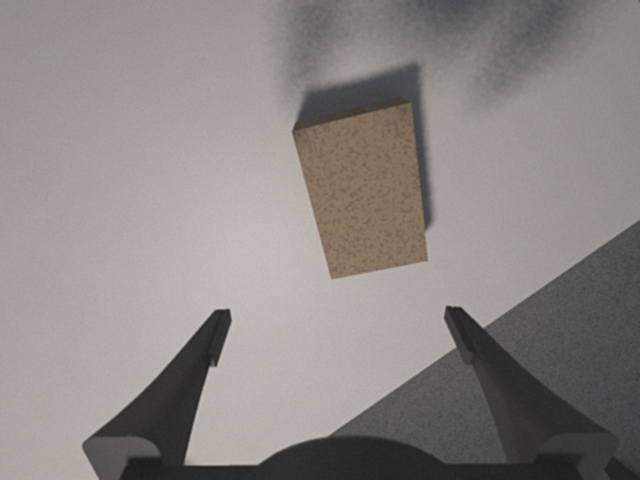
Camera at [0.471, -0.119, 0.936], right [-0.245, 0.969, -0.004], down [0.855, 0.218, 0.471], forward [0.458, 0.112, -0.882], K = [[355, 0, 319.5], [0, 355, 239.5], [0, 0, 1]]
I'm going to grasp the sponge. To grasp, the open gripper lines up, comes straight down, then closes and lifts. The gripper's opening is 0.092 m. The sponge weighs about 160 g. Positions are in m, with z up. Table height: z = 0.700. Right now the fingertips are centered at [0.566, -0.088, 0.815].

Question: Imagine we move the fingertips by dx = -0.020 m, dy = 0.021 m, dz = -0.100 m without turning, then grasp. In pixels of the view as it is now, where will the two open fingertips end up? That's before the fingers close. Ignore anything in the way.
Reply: [300, 198] and [439, 196]

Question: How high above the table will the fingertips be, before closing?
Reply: 0.015 m

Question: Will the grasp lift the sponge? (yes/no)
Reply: yes

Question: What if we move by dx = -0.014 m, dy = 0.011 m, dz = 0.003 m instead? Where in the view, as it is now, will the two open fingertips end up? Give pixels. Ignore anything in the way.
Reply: [260, 297] and [484, 294]

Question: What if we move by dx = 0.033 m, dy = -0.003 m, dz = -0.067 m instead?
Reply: [243, 284] and [387, 282]

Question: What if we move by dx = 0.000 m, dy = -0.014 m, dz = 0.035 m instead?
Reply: [167, 372] and [436, 369]

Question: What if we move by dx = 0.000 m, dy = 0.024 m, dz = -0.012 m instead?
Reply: [288, 307] and [484, 305]

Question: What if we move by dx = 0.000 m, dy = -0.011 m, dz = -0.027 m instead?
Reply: [221, 273] and [406, 271]

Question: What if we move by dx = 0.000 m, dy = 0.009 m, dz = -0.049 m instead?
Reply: [267, 260] and [432, 257]

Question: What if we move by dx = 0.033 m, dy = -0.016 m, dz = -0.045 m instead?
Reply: [213, 300] and [371, 298]
